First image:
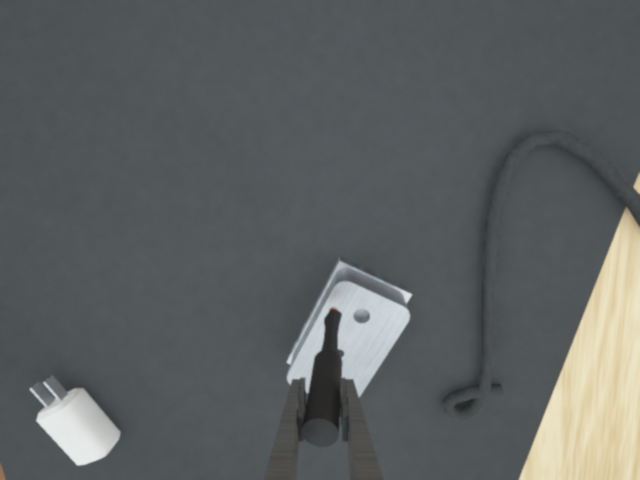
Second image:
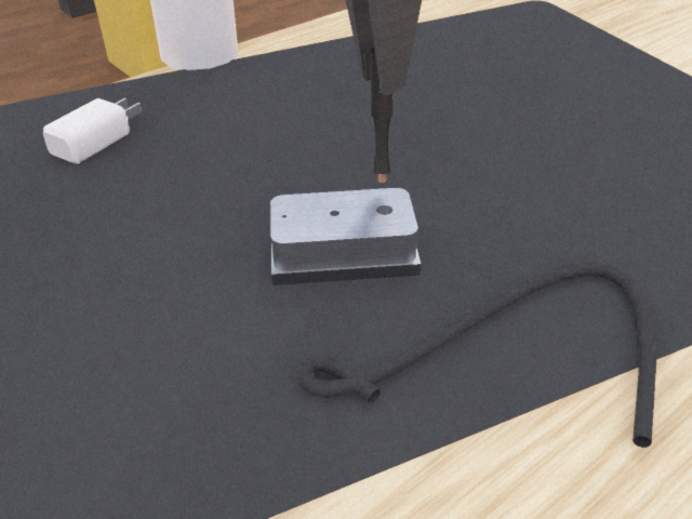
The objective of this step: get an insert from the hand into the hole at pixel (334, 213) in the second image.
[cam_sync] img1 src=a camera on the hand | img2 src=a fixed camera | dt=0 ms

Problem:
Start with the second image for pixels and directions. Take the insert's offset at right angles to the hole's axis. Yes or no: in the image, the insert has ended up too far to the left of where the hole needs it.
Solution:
No

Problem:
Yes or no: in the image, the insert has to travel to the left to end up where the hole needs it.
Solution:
Yes

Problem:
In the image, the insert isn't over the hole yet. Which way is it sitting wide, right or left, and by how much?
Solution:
Right, 24 mm

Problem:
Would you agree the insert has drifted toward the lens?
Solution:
No
